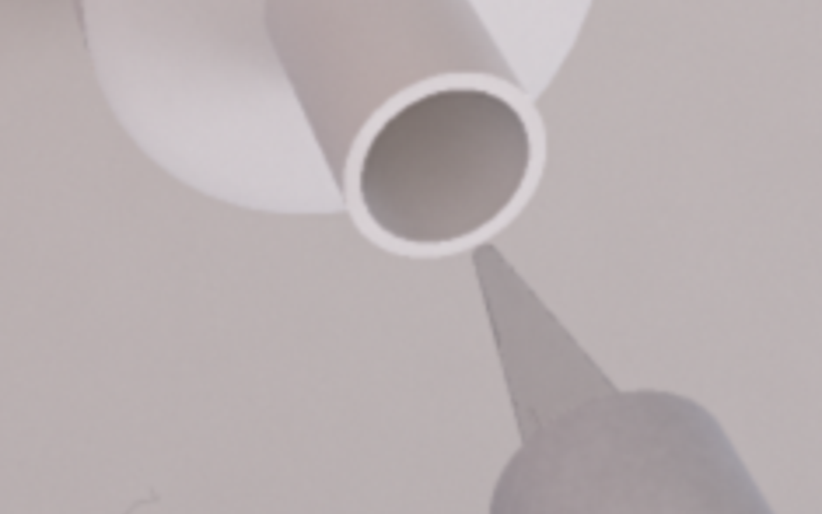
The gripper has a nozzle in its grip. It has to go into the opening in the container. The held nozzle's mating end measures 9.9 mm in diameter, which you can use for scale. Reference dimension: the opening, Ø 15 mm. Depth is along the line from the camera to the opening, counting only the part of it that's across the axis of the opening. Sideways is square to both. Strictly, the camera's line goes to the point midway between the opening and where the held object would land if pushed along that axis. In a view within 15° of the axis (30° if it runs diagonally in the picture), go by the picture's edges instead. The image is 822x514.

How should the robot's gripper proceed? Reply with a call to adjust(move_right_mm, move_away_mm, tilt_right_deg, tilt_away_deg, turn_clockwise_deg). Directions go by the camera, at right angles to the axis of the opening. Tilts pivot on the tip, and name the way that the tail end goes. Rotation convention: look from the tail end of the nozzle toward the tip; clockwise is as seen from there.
adjust(0.5, -0.8, 0, 0, 0)
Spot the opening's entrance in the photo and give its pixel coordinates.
(445, 168)
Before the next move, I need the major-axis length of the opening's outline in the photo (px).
179 px
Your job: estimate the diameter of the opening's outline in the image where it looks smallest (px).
142 px
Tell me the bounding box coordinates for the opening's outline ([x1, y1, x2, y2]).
[360, 88, 529, 243]
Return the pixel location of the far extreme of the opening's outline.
(477, 229)
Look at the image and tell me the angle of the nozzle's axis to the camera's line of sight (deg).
38°
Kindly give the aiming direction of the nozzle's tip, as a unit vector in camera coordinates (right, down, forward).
[-0.16, -0.69, 0.71]
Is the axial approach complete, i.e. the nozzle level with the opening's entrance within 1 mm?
no
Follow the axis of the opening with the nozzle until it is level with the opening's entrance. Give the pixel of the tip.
(443, 177)
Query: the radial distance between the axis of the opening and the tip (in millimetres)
1 mm
